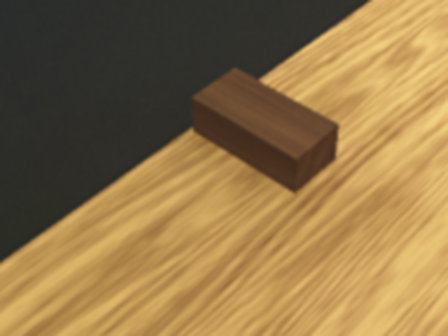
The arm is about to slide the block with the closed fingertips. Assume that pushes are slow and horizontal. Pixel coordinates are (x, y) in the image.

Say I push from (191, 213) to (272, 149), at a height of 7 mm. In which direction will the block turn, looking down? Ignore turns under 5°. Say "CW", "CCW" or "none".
CCW
